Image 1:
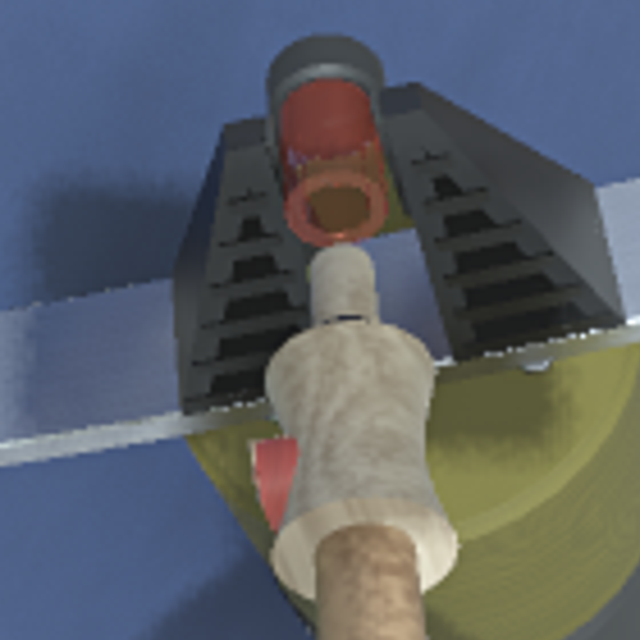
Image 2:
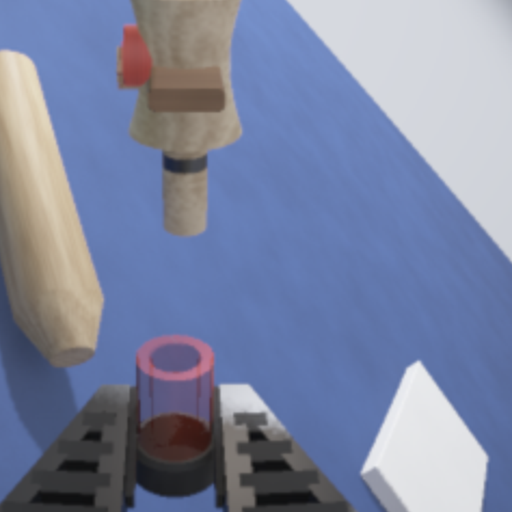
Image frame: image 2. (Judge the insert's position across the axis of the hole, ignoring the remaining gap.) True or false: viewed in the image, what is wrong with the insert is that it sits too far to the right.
True
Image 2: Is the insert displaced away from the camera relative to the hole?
Yes
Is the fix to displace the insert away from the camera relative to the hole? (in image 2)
No
